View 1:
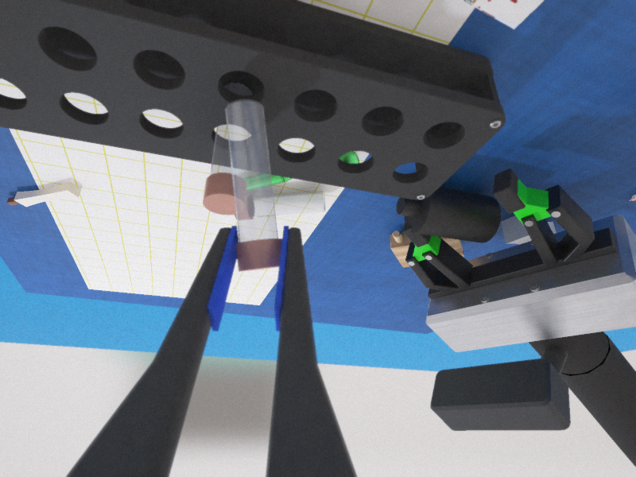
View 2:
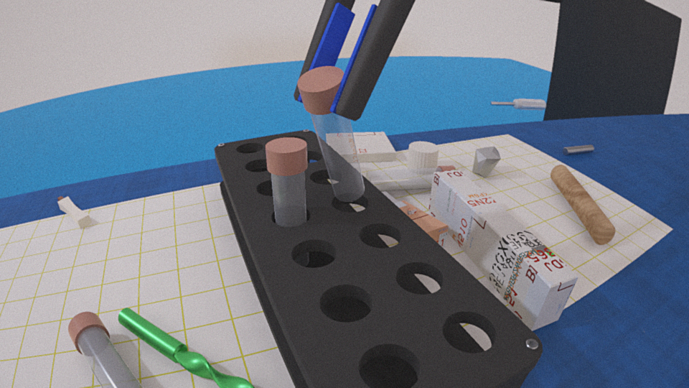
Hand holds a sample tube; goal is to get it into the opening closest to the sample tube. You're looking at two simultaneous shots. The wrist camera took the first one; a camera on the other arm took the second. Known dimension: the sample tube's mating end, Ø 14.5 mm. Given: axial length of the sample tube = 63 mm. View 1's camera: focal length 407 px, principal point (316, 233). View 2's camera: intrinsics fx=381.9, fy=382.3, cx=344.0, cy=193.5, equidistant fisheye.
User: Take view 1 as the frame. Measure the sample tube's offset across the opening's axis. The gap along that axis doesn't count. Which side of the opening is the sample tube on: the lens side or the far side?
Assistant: the far side

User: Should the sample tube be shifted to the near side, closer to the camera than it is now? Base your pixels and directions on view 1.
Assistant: Yes

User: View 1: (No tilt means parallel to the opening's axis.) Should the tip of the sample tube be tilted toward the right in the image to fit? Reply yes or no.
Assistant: yes

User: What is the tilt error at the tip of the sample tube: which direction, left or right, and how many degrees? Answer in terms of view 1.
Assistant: Left, 12°

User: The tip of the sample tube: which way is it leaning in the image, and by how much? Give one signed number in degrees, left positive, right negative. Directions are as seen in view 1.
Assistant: 12°

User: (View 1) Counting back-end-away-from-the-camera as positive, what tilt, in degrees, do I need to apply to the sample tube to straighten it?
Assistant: -19 degrees

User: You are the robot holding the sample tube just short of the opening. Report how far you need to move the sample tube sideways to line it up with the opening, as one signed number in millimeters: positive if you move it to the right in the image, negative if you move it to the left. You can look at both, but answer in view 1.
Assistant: -1.7 mm

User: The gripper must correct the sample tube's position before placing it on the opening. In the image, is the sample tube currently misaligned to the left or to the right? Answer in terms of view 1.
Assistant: To the right

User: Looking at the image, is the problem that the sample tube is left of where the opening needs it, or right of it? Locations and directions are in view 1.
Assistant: It's right of it.
